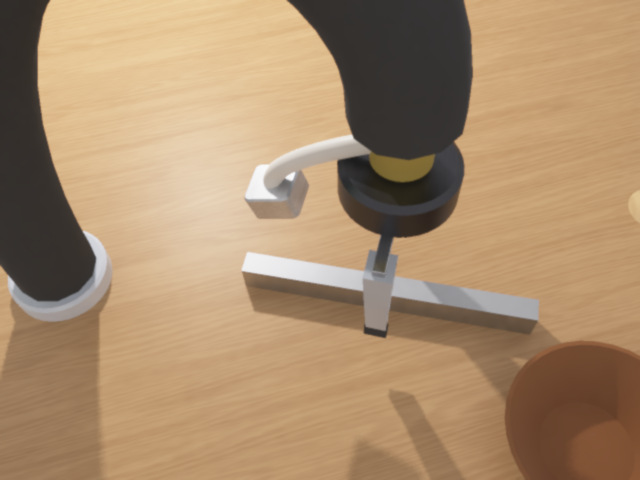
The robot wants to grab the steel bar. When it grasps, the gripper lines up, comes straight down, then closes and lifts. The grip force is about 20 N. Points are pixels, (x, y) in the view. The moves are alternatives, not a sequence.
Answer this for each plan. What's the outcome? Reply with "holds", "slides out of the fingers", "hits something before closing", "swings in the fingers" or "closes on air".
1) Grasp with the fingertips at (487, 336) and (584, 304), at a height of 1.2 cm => slides out of the fingers
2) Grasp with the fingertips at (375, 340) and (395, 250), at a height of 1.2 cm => holds
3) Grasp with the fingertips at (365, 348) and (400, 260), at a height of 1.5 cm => holds
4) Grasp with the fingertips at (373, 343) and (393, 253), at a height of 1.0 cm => holds
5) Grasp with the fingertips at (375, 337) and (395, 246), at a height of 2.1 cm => holds
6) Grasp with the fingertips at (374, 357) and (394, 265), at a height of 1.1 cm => holds
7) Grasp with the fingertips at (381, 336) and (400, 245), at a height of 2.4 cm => holds
